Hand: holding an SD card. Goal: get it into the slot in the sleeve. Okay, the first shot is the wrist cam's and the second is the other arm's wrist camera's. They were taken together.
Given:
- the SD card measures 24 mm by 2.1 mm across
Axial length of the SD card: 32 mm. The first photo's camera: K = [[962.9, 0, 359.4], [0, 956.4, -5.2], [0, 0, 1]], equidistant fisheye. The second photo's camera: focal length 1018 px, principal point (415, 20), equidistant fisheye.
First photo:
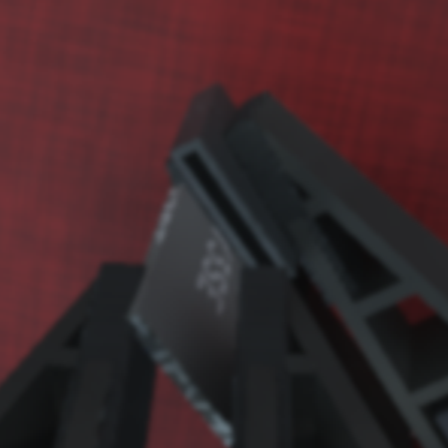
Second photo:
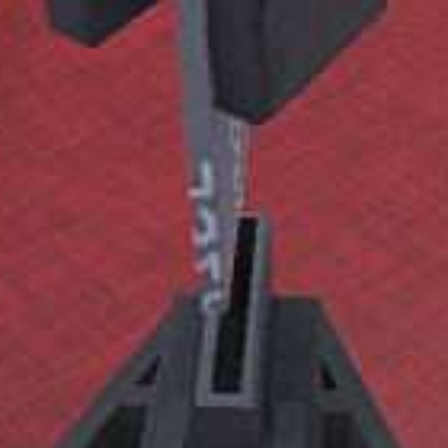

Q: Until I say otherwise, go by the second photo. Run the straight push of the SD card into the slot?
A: Yes. It's lined up and straight, so slide it straight in.
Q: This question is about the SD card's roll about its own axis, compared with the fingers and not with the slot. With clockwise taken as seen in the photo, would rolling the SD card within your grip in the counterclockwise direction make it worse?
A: Yes
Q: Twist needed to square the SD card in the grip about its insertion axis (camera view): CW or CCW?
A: CW
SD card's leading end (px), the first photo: (224, 251)
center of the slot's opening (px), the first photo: (233, 217)
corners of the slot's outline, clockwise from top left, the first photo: (180, 157), (195, 149), (283, 274), (268, 281)
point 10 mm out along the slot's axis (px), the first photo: (225, 251)
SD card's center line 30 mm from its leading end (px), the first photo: (194, 383)
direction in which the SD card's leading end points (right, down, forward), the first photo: [-0.01, -0.27, 0.96]
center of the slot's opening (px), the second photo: (235, 297)
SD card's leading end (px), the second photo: (227, 220)
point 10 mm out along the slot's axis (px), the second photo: (229, 219)
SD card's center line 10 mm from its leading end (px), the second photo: (221, 131)
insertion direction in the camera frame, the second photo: [-0.05, 0.88, 0.48]
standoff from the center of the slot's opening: 10.0 mm
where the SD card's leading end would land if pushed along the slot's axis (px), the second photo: (234, 297)
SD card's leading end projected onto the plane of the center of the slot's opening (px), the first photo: (232, 218)
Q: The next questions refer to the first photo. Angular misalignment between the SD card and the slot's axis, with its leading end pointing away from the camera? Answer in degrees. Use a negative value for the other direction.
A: 0
